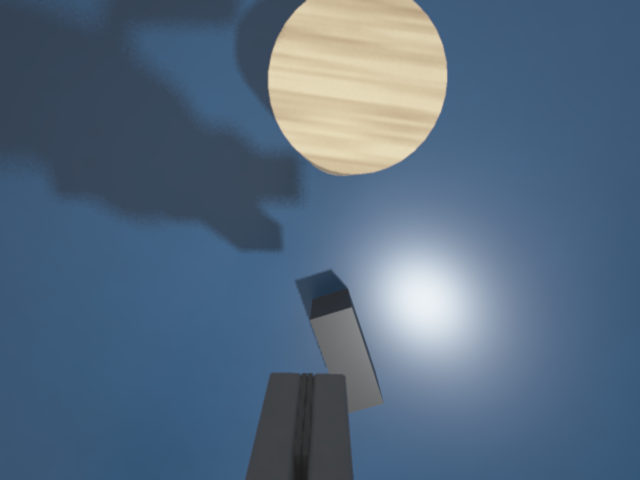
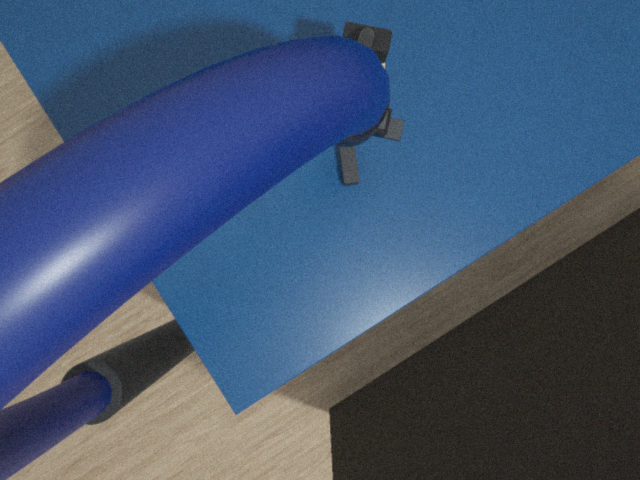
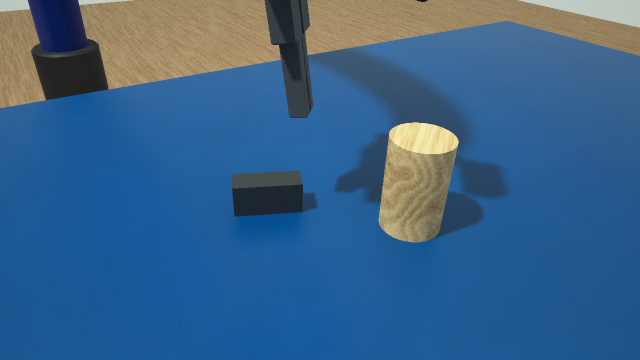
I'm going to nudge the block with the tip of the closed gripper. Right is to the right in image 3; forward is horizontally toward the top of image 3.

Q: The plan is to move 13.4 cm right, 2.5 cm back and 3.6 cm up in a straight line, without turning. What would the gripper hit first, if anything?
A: Nothing
